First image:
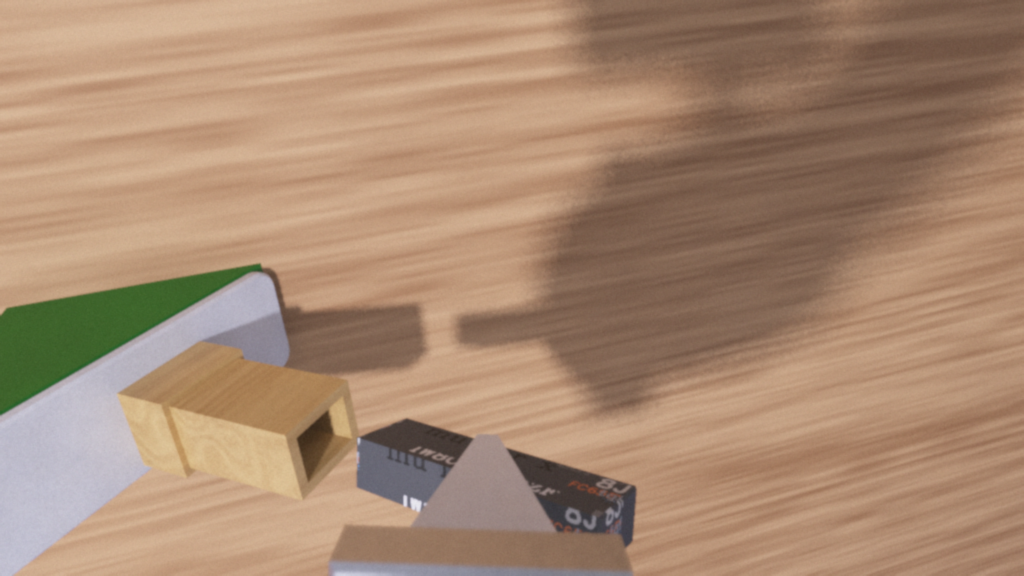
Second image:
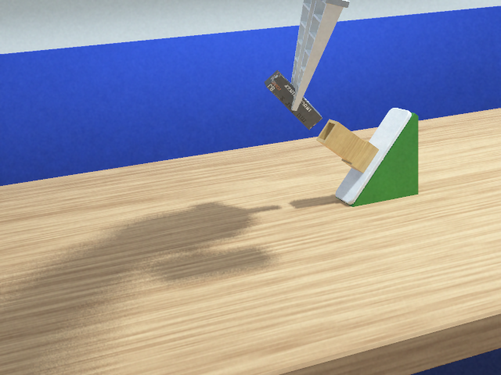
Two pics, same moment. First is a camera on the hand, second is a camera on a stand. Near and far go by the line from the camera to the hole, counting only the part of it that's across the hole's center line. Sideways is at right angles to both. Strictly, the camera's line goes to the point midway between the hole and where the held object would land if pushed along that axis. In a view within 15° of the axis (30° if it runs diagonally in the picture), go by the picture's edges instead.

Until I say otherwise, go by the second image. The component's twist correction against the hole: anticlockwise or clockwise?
The twist correction is anticlockwise.
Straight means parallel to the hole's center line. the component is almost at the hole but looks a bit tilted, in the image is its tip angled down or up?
its tip is angled down.
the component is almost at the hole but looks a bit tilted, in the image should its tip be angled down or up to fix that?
its tip should be angled up.
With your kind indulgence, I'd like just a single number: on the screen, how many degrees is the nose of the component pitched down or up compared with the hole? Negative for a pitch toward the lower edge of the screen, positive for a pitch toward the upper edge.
-9°
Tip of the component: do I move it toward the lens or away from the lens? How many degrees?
Toward the lens, 2°
